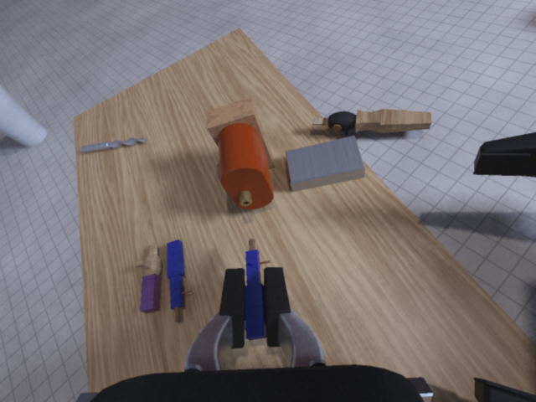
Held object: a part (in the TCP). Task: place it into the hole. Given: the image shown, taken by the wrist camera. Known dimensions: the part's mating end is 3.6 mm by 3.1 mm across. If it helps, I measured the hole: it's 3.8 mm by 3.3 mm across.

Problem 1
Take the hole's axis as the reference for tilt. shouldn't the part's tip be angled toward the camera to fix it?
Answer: yes
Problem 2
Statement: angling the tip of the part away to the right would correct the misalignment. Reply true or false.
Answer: false
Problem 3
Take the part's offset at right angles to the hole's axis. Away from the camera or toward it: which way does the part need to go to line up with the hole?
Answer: toward
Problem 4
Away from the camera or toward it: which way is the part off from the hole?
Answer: away
